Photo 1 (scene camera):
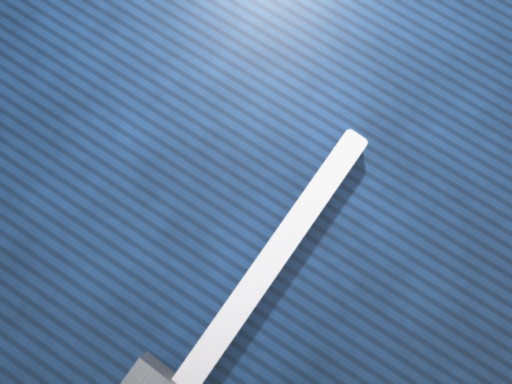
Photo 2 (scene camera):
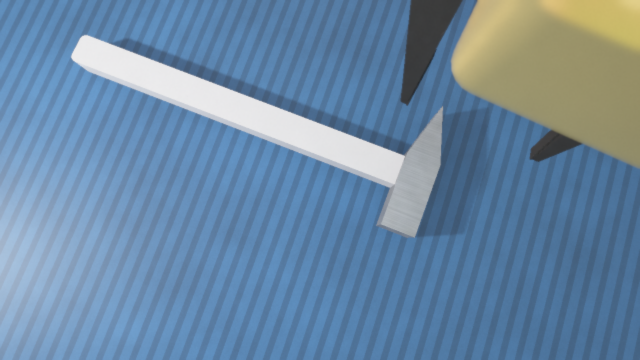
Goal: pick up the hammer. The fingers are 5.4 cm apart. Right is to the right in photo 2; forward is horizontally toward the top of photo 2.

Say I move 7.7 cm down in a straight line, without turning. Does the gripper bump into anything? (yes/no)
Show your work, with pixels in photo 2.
Path of the gripper's tip: (469, 127) to (422, 163)
Height above the table: 10.9 cm to 3.1 cm
Nothing is in the way.
Answer: no
